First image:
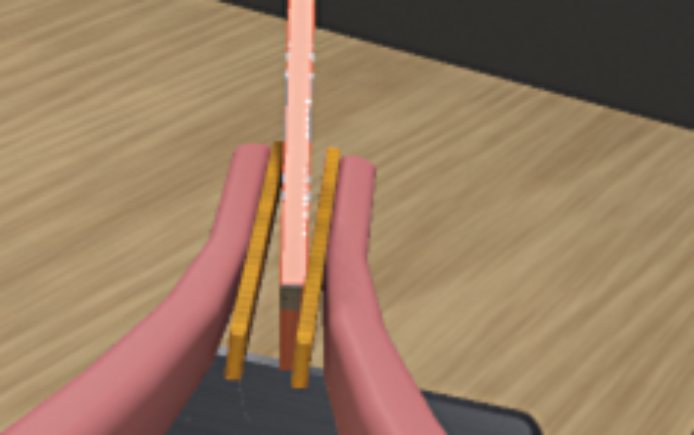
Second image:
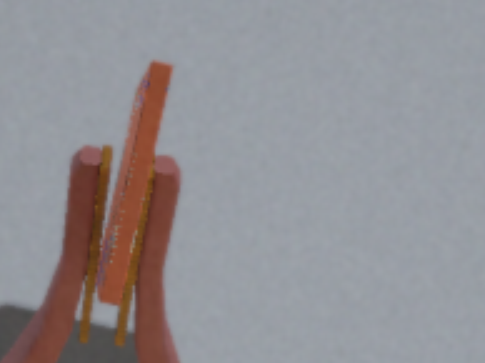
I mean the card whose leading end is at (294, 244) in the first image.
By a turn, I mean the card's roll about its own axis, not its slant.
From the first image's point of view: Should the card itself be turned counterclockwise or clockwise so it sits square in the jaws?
Clockwise
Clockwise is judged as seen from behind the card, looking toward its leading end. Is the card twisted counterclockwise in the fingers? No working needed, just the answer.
Yes
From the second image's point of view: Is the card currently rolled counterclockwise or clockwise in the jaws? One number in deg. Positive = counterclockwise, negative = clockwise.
-6
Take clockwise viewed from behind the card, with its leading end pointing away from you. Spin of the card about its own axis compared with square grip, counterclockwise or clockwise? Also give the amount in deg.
Counterclockwise, 6°
